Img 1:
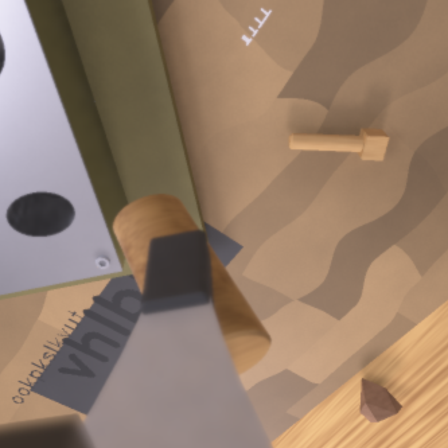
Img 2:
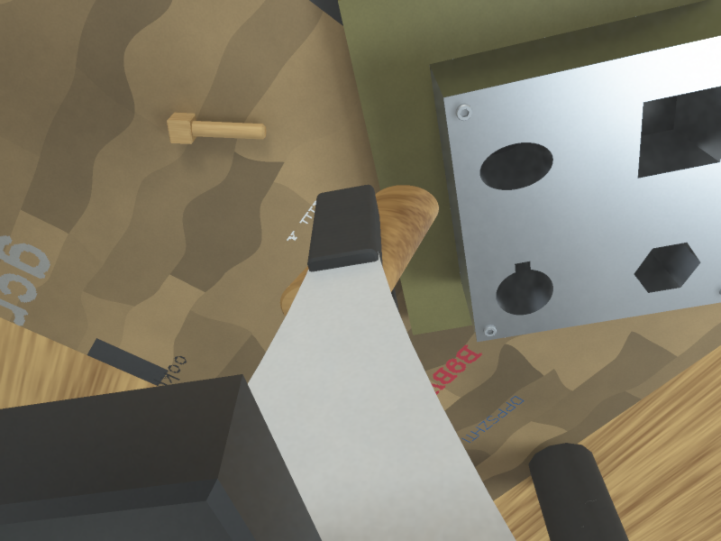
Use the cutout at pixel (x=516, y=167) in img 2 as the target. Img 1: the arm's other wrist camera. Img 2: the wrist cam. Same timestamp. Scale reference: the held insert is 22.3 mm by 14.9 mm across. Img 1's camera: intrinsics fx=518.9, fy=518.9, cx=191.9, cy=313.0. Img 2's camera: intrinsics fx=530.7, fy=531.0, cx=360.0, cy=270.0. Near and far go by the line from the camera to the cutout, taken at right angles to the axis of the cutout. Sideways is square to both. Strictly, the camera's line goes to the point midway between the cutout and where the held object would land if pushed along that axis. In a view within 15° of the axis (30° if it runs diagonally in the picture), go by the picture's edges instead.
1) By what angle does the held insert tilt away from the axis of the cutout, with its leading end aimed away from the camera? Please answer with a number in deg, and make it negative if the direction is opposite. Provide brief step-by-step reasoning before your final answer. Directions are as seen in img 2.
Leading end at [403, 207]
20 mm back along its center line: [384, 232]
If it were straight, that would be at [408, 240]
The difference has a component of 13.4 px toward the camera
At about 3.14 px/mm, that's 13.4 / 3.14 = 4.3 mm
Its back end leans asin(4.3 / 20) = 12° that way, so its leading end points away from the camera
Answer: 12
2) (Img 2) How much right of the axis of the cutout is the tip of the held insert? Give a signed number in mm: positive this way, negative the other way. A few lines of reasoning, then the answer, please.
Leading end at [403, 207], cutout at [516, 167]
Gap along the axis ≈ 14.9 mm
Pushed straight in, it lands at [401, 186]
Its miss has a component of 115.0 px left
Scale that way ≈ 3.13 px/mm
Offset = 115.0 / 3.13 = 36.7 mm
Answer: -36.7
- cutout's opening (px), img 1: [40, 215]
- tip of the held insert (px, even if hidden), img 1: [148, 216]
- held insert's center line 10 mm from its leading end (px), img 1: [157, 234]
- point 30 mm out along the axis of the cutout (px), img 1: [16, 262]
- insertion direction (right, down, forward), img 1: [0.00, -0.61, 0.79]
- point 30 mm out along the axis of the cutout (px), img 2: [541, 210]
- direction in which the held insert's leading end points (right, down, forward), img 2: [0.34, -0.45, 0.82]
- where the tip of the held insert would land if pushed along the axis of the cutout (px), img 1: [150, 195]
